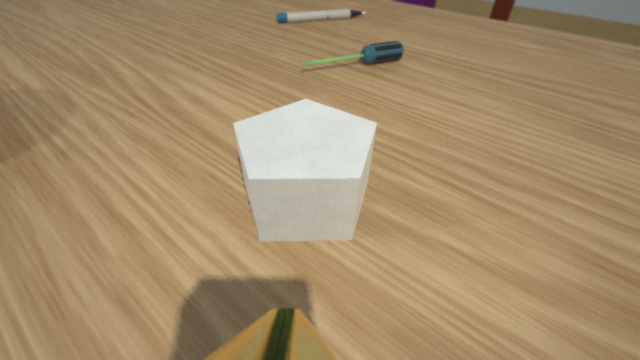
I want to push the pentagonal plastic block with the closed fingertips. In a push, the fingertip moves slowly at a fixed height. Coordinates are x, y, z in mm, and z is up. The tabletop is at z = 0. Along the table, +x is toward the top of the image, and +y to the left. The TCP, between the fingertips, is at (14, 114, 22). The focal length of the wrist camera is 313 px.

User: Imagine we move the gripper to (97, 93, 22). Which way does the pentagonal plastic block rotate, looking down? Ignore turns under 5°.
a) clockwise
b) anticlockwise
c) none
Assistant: b

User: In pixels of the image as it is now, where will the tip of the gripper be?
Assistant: (337, 160)

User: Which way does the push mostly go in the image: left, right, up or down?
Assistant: up

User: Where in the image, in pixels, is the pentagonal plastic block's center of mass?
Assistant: (306, 168)

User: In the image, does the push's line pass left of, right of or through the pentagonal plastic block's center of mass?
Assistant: Right of it
